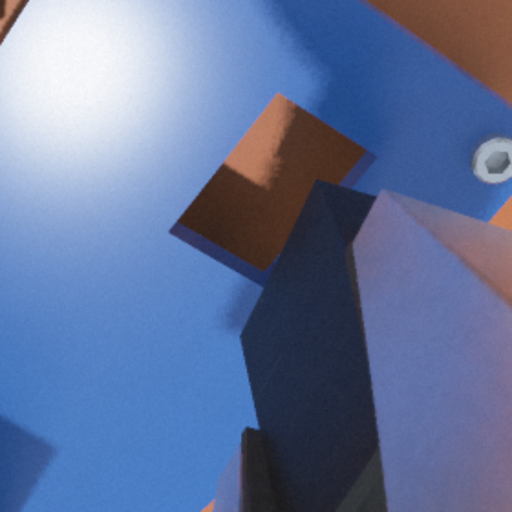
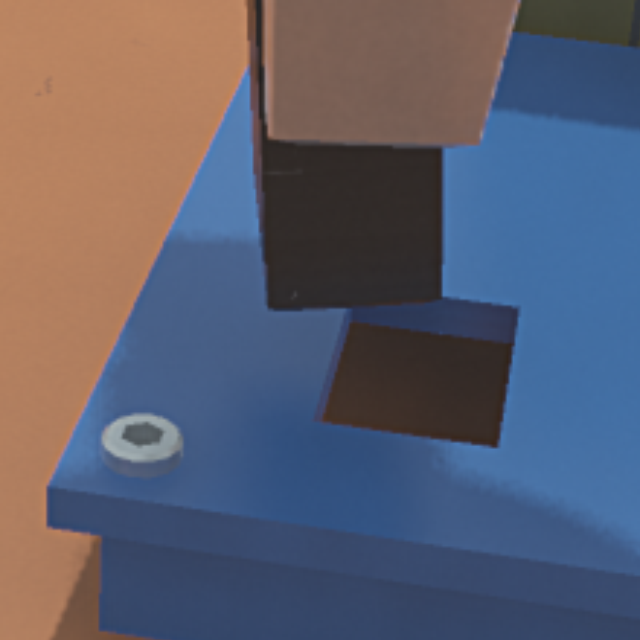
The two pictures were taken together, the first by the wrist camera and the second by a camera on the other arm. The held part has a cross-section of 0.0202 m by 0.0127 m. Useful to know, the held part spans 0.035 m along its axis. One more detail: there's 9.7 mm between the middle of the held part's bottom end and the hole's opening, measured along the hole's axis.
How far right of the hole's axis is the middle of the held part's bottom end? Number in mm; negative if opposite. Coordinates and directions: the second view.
-6.9

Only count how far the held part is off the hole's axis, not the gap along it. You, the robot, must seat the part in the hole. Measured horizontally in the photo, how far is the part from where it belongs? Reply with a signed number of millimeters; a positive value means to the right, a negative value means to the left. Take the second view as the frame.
-6.9 mm

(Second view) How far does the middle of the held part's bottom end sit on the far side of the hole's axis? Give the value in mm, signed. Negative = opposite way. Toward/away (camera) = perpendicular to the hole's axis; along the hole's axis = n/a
0.4

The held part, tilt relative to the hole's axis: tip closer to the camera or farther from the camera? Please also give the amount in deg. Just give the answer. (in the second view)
3.5° farther

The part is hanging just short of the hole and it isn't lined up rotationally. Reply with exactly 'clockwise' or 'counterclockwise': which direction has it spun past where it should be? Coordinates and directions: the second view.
counterclockwise

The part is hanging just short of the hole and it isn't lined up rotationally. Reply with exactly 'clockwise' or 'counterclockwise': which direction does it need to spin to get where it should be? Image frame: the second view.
clockwise

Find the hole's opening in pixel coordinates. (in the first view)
(271, 196)

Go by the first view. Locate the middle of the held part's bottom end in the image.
(329, 271)

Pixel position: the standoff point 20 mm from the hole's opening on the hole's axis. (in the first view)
(282, 299)

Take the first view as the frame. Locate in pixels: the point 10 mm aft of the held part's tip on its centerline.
(351, 326)

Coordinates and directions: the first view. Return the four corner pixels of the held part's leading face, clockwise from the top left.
(318, 184), (412, 211), (339, 347), (249, 326)

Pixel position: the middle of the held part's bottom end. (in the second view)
(343, 241)

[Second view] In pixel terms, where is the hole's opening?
(421, 361)

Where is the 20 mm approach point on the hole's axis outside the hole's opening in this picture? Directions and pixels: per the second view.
(446, 131)

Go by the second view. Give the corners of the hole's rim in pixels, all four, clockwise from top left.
(353, 284), (520, 307), (498, 448), (312, 421)

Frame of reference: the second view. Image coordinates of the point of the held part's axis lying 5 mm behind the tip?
(342, 185)

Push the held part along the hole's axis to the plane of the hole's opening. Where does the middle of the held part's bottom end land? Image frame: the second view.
(334, 349)

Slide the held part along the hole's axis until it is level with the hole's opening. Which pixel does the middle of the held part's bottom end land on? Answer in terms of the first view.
(320, 224)
